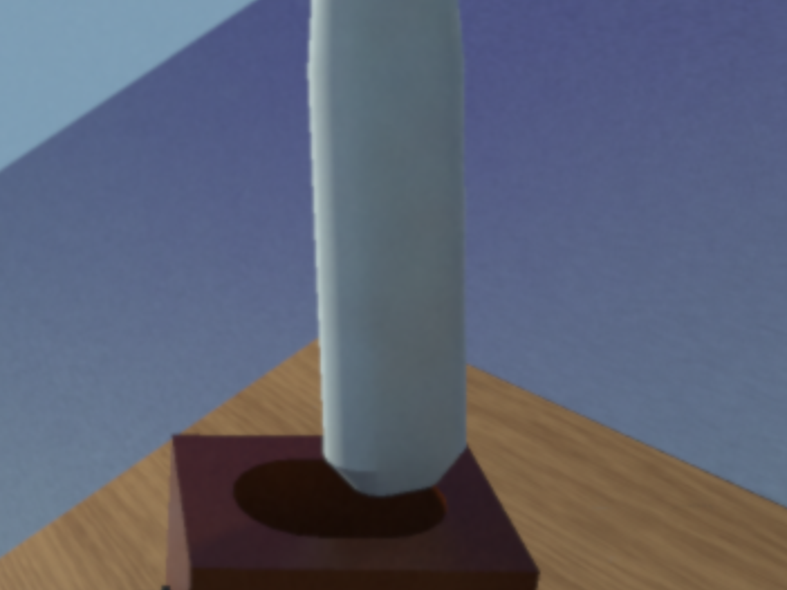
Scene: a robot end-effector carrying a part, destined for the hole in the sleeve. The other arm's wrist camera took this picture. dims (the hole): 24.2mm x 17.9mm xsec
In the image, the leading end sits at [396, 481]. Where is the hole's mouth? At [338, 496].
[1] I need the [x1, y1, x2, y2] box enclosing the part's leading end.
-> [354, 468, 438, 495]
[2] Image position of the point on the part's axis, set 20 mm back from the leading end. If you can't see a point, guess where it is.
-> [391, 313]
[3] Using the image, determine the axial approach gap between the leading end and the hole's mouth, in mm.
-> 1.9
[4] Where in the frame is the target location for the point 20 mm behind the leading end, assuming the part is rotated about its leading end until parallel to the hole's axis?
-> [415, 319]
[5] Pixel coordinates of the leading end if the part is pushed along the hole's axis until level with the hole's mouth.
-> [394, 496]
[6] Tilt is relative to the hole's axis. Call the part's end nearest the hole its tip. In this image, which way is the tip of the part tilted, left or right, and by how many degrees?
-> Right, 7 degrees
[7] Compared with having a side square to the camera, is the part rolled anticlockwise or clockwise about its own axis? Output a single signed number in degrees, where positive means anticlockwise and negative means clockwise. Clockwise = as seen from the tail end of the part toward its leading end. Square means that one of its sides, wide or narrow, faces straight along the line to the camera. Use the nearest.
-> 27
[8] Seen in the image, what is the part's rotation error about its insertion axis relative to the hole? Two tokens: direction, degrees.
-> anticlockwise 15
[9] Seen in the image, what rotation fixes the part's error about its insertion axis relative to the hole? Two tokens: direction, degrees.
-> clockwise 15
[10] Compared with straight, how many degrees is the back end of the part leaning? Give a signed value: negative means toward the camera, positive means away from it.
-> +5°
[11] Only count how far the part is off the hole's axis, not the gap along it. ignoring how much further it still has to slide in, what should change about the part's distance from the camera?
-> make it closer
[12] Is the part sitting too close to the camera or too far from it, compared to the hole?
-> Too far
